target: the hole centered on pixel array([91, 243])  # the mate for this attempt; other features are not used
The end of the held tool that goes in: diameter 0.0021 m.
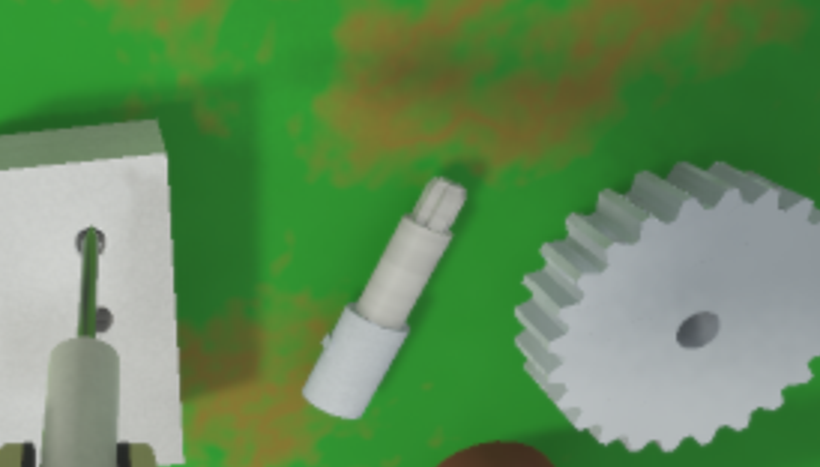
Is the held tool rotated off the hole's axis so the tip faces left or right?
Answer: Right
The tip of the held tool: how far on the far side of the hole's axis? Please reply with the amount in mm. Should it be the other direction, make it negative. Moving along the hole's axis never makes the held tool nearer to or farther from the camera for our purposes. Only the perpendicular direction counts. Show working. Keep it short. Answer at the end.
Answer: Tip at (91, 225), hole at (91, 243)
Gap along the axis ≈ 15.3 mm
Pushed straight in, it lands at (90, 186)
Its miss has a component of 57.1 px closer to the camera
Scale that way ≈ 7.02 px/mm
Offset = 57.1 / 7.02 = 8.1 mm
So: -8.1
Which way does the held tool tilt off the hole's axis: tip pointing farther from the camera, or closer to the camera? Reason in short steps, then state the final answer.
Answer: If it were straight, the held tool would be seen about 20° from end-on
It's seen about 40° from end-on
Its back end leans 40 - 20 = 20° farther from the camera, so its tip points closer to the camera
So: Closer
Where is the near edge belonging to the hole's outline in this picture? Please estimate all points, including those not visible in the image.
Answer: (90, 228)
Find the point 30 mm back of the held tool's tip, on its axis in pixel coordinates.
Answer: (81, 421)
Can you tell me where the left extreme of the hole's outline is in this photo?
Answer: (75, 244)
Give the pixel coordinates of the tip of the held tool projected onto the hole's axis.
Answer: (92, 288)
